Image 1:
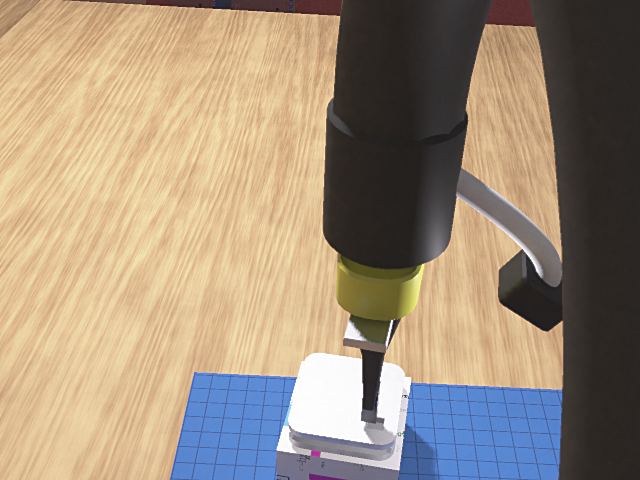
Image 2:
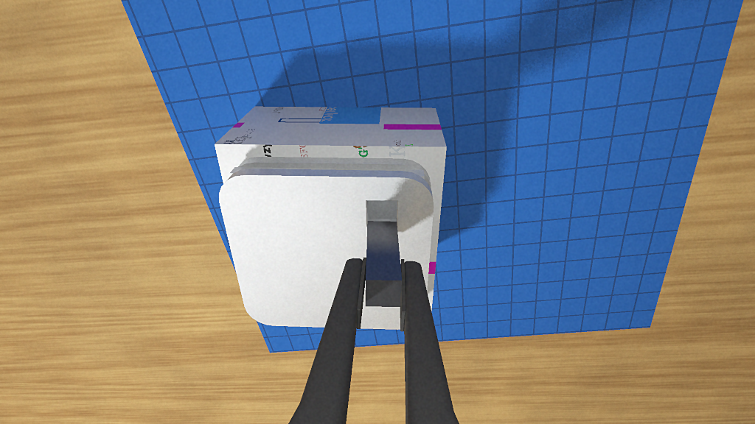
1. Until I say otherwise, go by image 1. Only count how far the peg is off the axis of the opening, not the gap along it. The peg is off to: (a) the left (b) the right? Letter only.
a
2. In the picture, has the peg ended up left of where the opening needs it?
Yes
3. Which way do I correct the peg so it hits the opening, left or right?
right
